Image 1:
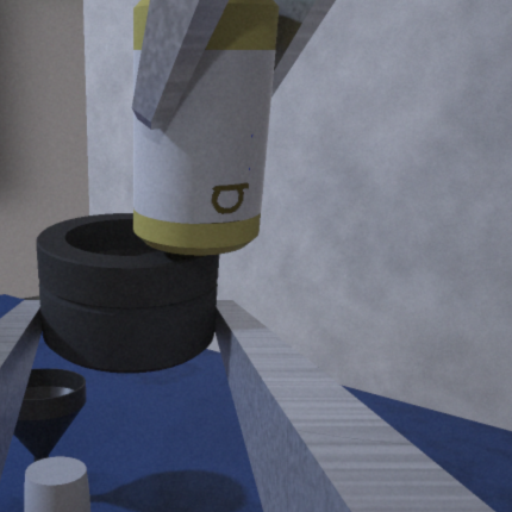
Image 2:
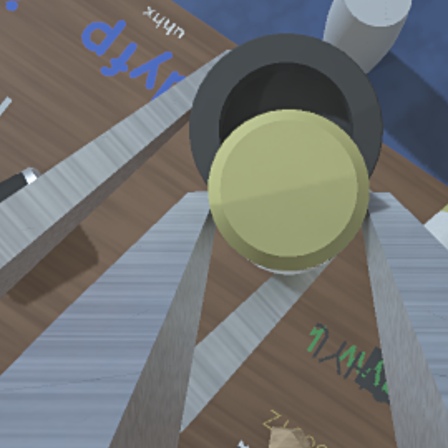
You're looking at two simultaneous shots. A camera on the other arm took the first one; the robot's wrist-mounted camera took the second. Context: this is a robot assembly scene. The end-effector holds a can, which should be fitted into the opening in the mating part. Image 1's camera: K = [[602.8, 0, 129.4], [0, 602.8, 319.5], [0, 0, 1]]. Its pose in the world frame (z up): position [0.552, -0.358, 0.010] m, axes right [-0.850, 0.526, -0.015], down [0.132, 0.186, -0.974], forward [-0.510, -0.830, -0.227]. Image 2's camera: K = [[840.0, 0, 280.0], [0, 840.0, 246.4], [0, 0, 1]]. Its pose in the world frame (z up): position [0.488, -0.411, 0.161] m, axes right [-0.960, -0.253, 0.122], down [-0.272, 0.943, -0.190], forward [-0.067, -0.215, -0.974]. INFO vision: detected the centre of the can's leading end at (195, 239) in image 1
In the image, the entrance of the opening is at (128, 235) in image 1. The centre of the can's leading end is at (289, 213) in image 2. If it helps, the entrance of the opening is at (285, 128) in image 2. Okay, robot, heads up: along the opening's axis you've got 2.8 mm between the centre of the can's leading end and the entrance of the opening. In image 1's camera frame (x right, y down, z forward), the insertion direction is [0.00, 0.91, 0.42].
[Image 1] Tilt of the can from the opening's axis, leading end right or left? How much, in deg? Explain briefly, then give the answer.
Leading end at (195, 239)
30 mm back along its center line: (202, 76)
If it were straight, that would be at (202, 76)
The difference has a component of 0.4 px left
At about 5.63 px/mm, that's 0.4 / 5.63 = 0.1 mm
Its back end leans asin(0.1 / 30) = 0° that way
=> 0°
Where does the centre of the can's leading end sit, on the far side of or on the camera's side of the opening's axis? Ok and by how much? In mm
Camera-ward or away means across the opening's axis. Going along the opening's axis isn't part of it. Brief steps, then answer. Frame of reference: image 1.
Leading end at (195, 239), opening at (128, 235)
Gap along the axis ≈ 2.8 mm
Pushed straight in, it lands at (194, 252)
Its miss has a component of 15.5 px towards the camera
Scale that way ≈ 1.43 px/mm
Offset = 15.5 / 1.43 = 10.8 mm
=> Camera's side, 10.8 mm
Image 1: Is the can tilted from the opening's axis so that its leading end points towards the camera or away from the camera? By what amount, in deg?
0°
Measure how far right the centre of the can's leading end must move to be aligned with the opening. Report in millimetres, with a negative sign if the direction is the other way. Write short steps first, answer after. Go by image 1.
Leading end at (195, 239), opening at (128, 235)
Gap along the axis ≈ 2.8 mm
Pushed straight in, it lands at (194, 252)
Its miss has a component of 66.7 px right
Scale that way ≈ 4.78 px/mm
Offset = 66.7 / 4.78 = 14.0 mm
=> -14.0
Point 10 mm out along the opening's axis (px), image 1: (128, 189)
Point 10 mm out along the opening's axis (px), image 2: (285, 119)
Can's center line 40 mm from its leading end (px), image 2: (288, 190)
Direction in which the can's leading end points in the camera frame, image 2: [0.01, 0.05, 1.00]
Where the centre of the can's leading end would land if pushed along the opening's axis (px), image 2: (289, 214)
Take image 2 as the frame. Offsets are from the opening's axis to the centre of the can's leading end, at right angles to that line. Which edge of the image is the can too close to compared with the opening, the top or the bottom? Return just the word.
bottom
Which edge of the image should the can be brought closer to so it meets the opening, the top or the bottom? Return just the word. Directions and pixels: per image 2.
top
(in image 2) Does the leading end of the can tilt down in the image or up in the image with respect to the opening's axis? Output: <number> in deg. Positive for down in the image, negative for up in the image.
0
